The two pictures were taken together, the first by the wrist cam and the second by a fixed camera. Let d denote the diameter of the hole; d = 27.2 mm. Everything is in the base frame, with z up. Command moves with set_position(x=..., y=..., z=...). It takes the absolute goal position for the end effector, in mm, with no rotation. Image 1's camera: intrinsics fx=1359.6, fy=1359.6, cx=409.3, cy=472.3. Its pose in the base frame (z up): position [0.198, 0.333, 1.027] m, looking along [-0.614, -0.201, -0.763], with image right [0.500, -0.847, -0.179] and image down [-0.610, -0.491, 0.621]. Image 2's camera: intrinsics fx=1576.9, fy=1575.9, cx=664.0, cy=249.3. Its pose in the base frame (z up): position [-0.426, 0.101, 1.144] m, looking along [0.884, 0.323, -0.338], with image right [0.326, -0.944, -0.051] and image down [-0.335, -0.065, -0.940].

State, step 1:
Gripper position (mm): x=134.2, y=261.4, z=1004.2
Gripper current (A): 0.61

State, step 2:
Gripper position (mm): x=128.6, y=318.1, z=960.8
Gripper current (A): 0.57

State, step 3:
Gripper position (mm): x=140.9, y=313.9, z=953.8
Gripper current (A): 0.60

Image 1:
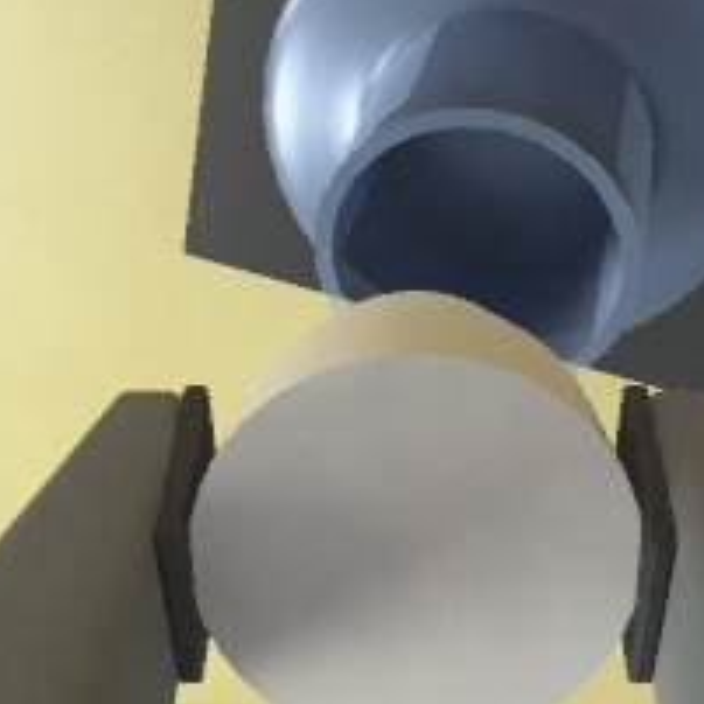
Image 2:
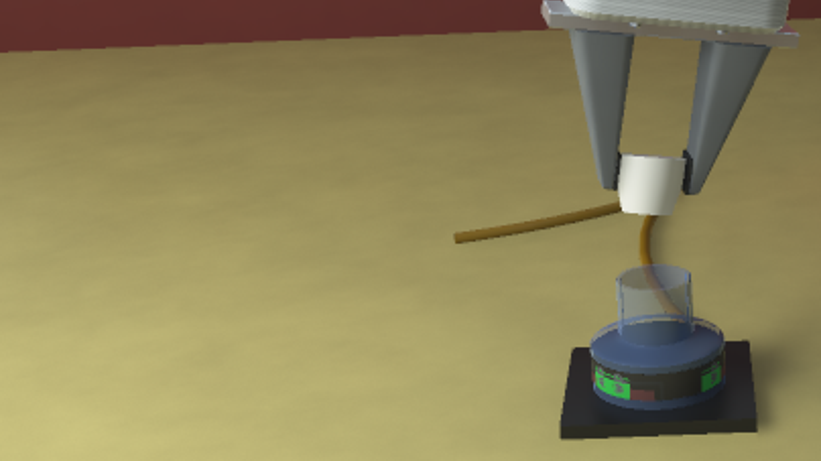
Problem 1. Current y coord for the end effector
313.9 mm
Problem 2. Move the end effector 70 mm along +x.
set_position(x=210.9, y=313.9, z=953.8)
